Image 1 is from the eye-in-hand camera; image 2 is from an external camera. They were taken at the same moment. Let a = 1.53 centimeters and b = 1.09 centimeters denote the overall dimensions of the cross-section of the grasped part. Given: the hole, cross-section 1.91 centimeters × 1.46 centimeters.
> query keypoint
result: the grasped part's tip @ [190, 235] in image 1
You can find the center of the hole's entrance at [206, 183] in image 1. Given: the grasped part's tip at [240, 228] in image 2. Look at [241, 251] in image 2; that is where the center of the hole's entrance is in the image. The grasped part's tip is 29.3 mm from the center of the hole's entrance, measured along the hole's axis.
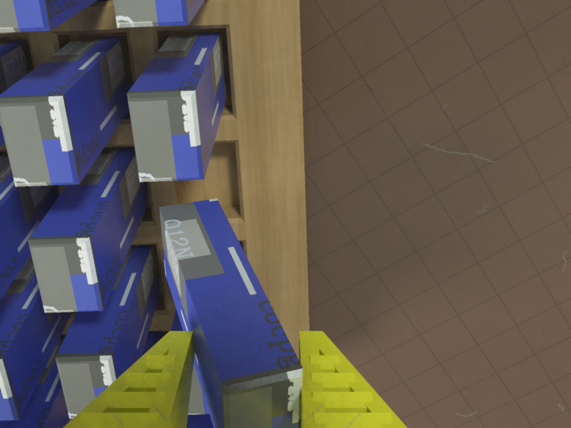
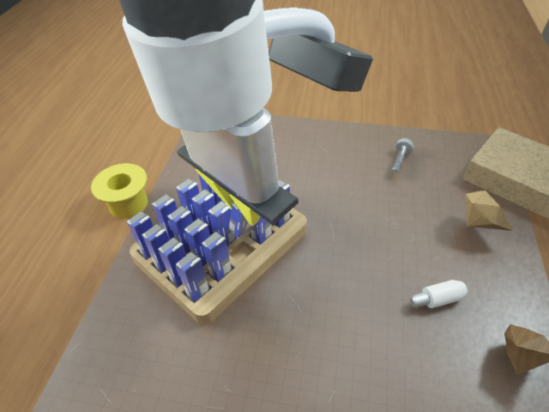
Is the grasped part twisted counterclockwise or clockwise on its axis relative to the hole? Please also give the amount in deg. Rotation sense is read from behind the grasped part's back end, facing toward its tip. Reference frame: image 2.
clockwise, 2°
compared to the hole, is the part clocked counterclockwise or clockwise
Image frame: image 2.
clockwise
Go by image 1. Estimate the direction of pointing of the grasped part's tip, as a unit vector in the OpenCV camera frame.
[-0.32, -0.49, 0.81]
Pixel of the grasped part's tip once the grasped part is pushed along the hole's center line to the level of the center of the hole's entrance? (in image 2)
[243, 249]
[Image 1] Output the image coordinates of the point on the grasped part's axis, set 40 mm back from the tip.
[247, 377]
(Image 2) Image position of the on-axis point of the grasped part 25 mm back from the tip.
[242, 216]
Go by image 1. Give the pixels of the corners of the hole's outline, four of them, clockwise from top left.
[170, 146], [234, 143], [240, 219], [179, 221]
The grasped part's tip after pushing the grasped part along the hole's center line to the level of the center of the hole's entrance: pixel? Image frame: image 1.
[205, 176]
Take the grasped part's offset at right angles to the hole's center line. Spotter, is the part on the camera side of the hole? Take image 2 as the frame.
No
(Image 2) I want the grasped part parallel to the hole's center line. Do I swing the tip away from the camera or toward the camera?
toward
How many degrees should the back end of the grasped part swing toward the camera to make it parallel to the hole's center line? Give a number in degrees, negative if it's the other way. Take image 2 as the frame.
-18
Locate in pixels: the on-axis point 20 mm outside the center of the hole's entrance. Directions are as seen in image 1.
[196, 222]
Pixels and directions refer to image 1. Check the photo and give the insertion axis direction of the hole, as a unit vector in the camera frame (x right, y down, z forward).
[0.00, -0.44, 0.90]
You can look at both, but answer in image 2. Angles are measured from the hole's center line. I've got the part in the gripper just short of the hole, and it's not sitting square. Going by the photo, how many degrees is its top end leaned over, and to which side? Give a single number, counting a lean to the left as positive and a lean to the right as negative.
-7°
